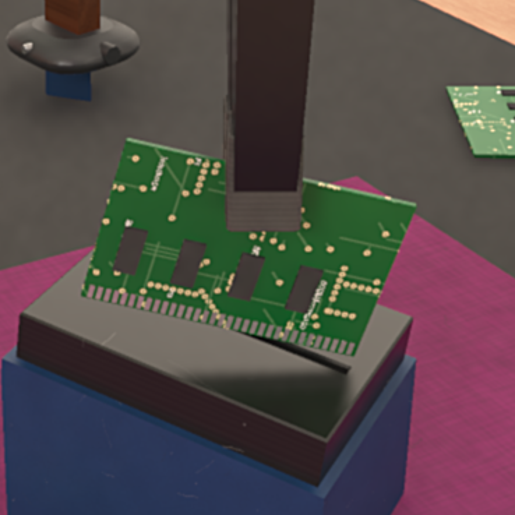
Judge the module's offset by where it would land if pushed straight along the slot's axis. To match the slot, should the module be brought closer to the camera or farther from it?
Farther
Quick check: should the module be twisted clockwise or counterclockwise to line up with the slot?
clockwise
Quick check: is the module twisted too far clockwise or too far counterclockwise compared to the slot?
counterclockwise
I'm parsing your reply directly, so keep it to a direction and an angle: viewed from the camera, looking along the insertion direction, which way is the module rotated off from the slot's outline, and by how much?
counterclockwise 28°
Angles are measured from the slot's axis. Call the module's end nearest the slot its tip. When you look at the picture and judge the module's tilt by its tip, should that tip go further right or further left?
The tip should go further right.
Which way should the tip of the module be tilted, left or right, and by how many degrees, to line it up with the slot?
Right, 9 degrees
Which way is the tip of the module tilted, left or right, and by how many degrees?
Left, 9 degrees
